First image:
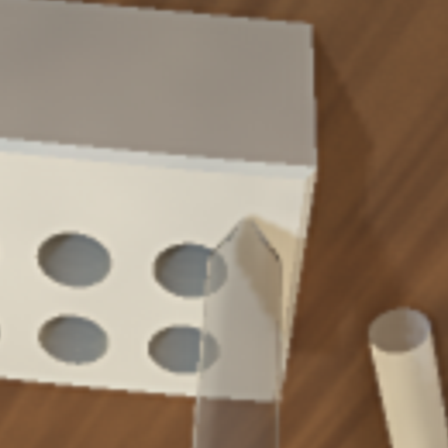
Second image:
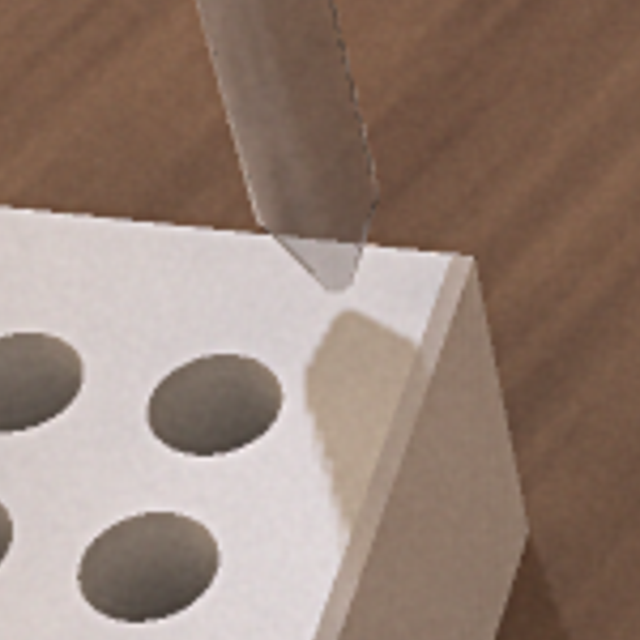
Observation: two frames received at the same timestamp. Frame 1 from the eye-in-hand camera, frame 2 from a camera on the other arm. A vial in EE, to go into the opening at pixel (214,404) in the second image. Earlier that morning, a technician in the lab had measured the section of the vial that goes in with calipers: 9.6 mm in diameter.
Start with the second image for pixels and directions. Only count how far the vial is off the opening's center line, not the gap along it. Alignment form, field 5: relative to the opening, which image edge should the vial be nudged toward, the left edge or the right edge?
Left edge
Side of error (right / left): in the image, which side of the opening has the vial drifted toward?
Right
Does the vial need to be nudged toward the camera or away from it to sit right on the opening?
Toward it
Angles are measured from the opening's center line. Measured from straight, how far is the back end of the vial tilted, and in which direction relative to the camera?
2°, away from the camera
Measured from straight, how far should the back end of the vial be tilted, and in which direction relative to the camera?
2°, toward the camera
